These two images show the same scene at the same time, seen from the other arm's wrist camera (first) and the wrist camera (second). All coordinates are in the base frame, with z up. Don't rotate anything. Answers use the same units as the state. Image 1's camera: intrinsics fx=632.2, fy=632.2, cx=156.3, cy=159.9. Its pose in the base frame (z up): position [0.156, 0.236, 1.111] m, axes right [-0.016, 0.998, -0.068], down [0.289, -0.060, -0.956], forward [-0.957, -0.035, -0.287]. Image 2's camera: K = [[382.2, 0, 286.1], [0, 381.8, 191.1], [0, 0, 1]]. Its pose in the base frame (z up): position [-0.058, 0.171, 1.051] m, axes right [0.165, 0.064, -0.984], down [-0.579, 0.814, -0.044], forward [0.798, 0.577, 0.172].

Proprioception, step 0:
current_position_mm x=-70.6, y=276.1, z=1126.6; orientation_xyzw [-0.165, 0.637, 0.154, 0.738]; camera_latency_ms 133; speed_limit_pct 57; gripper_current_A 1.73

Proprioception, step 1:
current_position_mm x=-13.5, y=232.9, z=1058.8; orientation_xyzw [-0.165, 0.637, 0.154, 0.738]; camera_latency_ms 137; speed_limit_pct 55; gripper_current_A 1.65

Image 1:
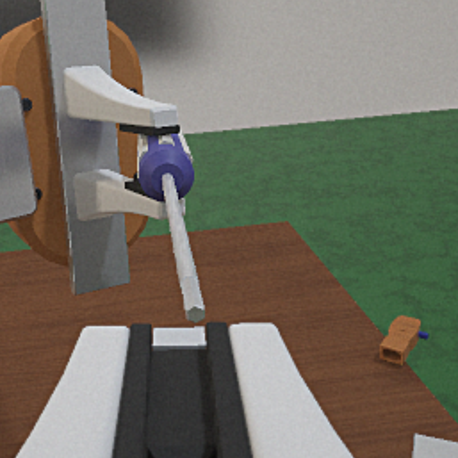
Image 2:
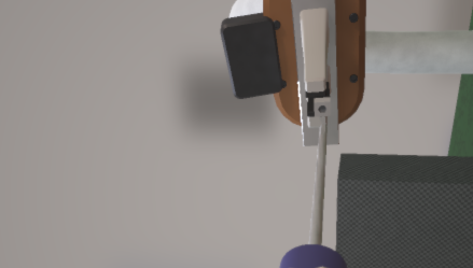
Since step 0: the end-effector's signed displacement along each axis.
x=57.1, y=-43.2, z=-67.8
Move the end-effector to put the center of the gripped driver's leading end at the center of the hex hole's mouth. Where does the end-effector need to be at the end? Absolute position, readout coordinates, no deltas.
x=-2.2, y=230.5, z=1060.2
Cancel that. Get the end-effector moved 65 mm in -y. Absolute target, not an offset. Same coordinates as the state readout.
x=-13.5, y=167.9, z=1058.8
